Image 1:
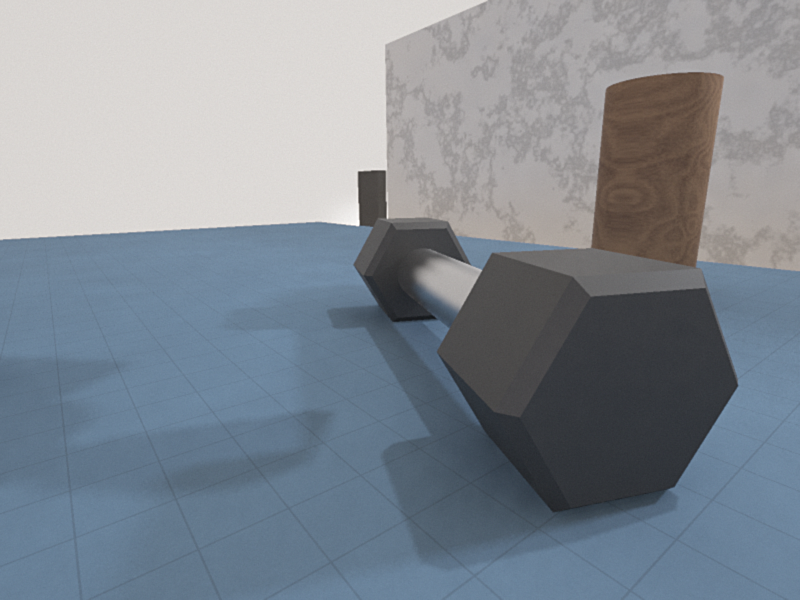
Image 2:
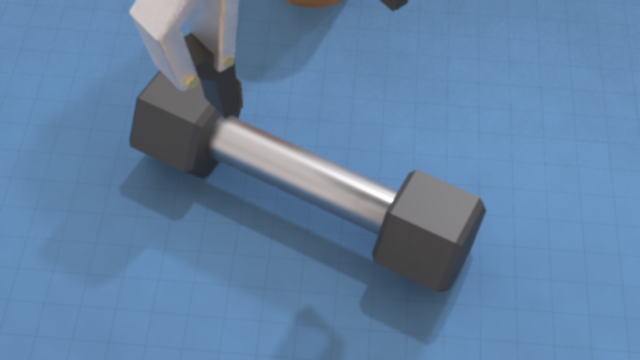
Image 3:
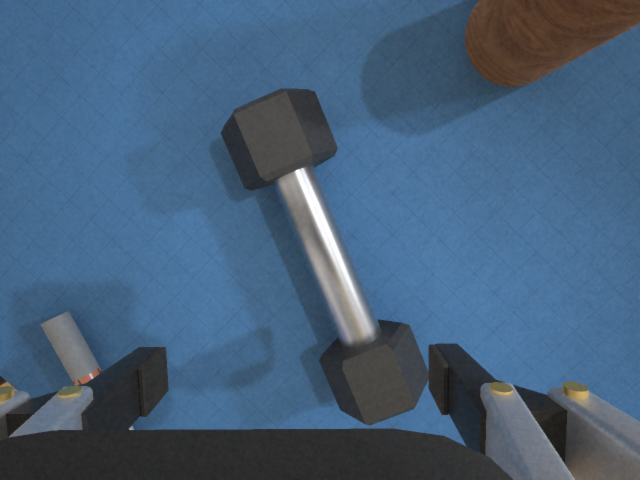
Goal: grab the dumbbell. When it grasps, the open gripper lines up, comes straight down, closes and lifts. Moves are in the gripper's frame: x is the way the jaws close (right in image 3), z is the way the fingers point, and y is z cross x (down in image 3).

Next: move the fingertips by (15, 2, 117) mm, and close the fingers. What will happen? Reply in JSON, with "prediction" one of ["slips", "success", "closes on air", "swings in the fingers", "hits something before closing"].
{"prediction": "swings in the fingers"}
